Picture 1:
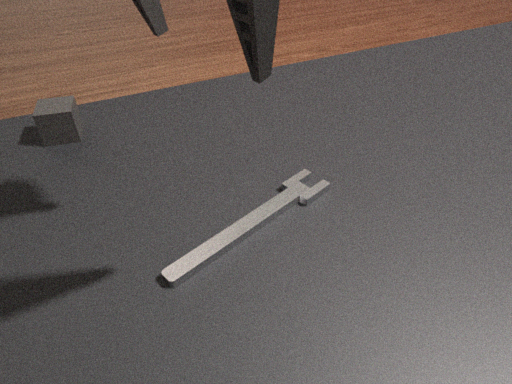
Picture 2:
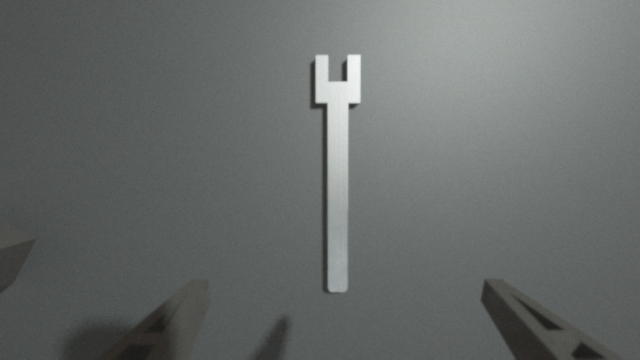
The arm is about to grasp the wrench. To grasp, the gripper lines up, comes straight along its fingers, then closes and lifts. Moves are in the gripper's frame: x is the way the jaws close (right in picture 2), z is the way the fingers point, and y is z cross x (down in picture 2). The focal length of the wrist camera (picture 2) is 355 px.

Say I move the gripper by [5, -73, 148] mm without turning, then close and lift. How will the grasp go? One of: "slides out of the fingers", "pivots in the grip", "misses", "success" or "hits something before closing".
misses
